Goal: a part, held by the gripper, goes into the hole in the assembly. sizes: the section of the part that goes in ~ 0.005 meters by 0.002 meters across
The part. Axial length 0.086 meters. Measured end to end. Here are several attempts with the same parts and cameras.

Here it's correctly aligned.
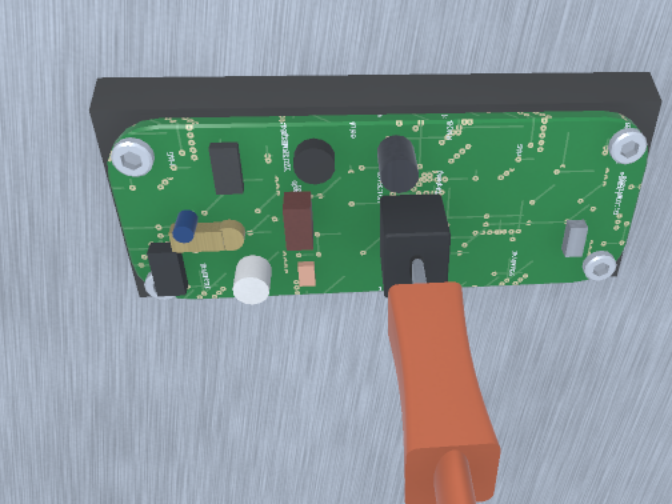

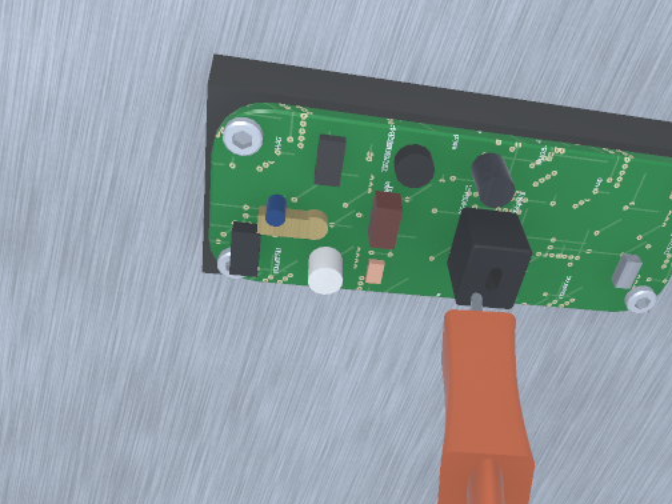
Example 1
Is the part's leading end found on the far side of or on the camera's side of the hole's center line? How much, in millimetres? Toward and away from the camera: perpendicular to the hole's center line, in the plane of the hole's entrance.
0.9 mm to the far side

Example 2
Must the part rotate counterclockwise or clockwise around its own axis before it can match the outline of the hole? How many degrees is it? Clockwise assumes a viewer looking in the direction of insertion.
9° clockwise

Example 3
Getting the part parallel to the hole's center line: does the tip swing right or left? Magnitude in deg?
6° left

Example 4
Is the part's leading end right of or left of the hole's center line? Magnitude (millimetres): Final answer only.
4.5 mm left

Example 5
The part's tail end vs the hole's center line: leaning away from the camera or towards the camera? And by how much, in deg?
9° towards
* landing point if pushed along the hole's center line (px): (472, 289)

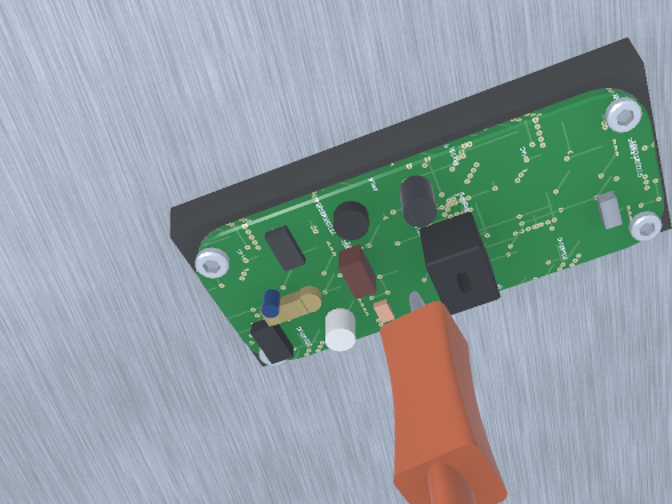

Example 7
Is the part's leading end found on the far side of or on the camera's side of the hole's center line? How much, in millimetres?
5.9 mm to the camera's side

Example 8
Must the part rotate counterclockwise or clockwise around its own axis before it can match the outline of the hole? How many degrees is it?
6° clockwise

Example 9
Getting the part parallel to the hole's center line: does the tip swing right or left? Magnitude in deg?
1° right

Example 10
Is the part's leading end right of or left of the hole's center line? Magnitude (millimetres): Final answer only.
9.7 mm left

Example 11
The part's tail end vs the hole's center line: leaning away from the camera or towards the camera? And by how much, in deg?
5° towards
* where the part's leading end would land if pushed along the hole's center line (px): (413, 269)
